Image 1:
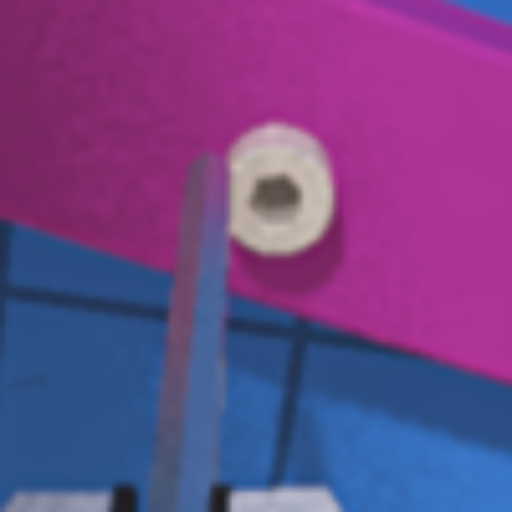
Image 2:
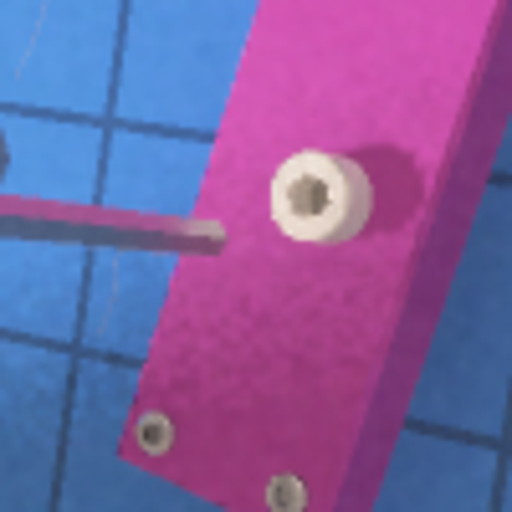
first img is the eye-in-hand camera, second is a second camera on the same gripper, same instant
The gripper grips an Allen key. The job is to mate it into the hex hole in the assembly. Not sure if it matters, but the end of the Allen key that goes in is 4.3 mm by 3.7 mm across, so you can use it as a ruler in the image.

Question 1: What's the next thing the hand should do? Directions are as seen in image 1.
Swing the Allen key's tail end 3° nearer to the camera, pivoting on its tip. Twist it 20° clockwise, as seen from its tail end. Shift the Allen key 5.8 mm to the right and 5.6 mm further from the camera. Then push it straight in.
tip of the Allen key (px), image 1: [210, 175]
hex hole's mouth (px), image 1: [276, 202]
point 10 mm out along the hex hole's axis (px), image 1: [275, 240]
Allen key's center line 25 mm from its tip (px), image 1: [200, 300]
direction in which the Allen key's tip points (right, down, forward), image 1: [-0.02, -0.51, 0.86]
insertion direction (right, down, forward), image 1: [-0.01, -0.47, 0.88]
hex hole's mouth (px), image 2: [308, 196]
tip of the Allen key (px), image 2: [212, 239]
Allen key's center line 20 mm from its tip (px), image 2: [117, 229]
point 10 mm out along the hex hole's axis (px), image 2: [267, 190]
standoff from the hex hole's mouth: 11.2 mm
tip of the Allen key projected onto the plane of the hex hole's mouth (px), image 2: [260, 242]
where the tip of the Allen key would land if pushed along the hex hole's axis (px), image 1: [216, 135]
